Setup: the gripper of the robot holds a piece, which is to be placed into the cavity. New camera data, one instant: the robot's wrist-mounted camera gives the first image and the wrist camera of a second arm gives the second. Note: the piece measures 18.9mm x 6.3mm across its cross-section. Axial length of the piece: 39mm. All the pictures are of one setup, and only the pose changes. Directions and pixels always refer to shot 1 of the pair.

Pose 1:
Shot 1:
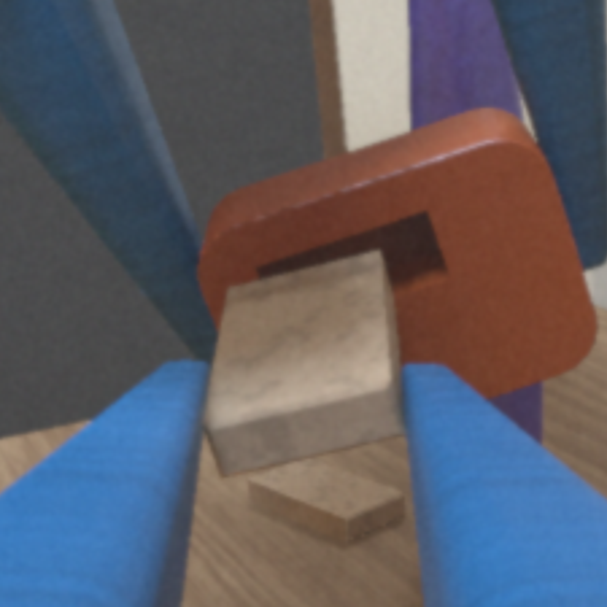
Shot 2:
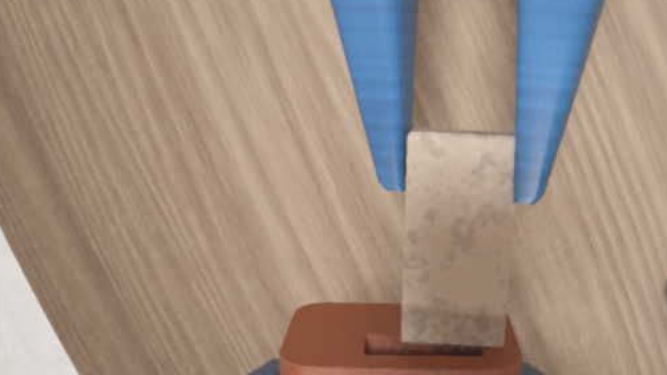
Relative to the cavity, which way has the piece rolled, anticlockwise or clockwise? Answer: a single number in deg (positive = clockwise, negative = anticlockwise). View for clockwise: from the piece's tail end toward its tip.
4
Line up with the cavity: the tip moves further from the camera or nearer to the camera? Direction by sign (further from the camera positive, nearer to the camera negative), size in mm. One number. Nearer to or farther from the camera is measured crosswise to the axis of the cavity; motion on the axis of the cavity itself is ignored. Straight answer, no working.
-1.8
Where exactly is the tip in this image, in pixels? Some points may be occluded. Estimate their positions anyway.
(311, 291)
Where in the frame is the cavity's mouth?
(353, 273)
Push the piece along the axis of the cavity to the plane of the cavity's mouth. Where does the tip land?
(311, 288)

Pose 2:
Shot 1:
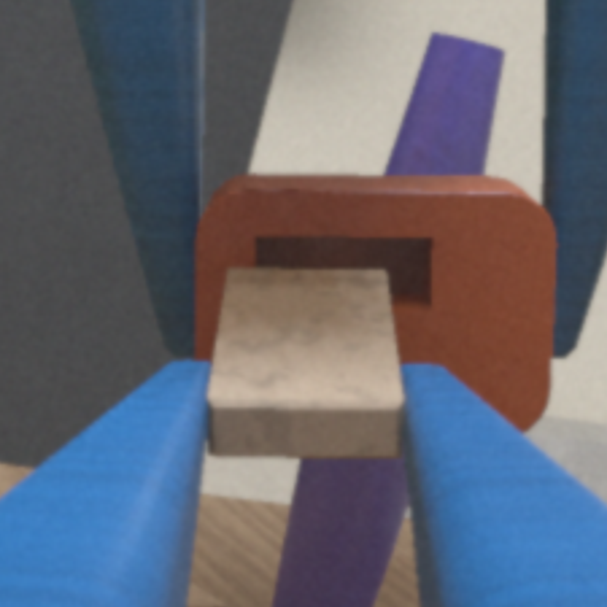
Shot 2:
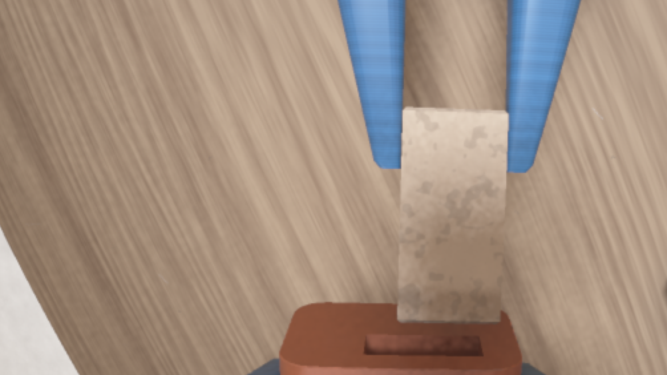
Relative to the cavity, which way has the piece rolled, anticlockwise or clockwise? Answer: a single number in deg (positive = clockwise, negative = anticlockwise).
0
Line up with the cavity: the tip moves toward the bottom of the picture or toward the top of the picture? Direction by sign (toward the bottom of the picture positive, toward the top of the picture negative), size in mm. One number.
-1.4
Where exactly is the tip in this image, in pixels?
(306, 292)
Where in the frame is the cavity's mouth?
(343, 273)
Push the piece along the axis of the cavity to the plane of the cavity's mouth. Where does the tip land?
(306, 285)
